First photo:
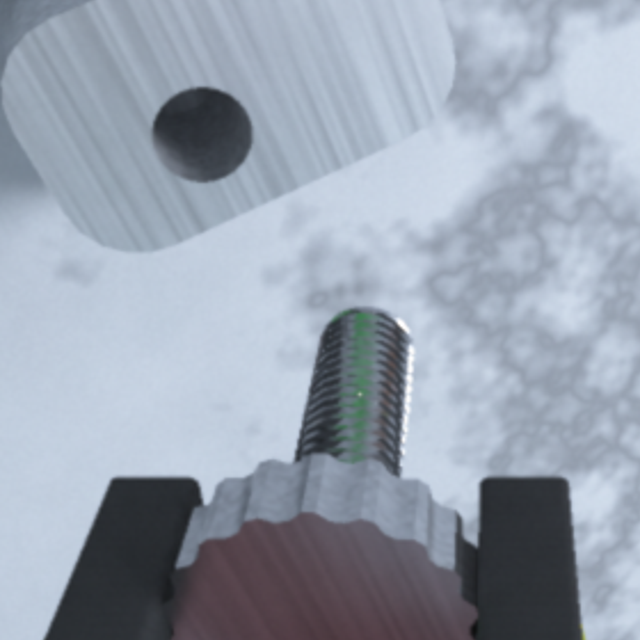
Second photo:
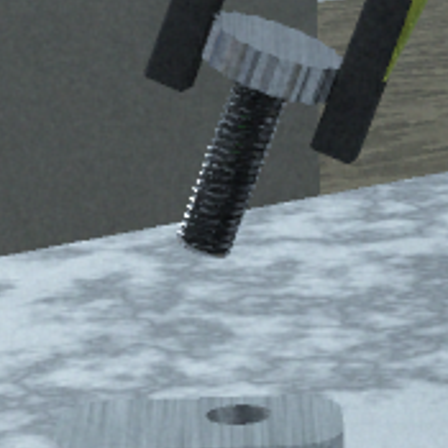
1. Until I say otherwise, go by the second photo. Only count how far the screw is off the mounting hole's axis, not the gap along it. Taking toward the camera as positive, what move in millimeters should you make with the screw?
21.0 mm

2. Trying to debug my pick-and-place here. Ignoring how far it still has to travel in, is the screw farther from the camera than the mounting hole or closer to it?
Farther

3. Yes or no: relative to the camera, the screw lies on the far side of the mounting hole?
Yes

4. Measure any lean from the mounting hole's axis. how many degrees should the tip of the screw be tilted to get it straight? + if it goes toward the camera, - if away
+6°

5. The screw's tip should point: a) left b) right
b

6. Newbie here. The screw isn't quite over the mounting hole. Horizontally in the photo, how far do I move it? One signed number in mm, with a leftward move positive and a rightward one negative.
-6.7 mm

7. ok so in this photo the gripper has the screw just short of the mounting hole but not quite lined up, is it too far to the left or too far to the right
too far to the left

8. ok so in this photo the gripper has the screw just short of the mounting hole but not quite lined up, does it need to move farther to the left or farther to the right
farther to the right
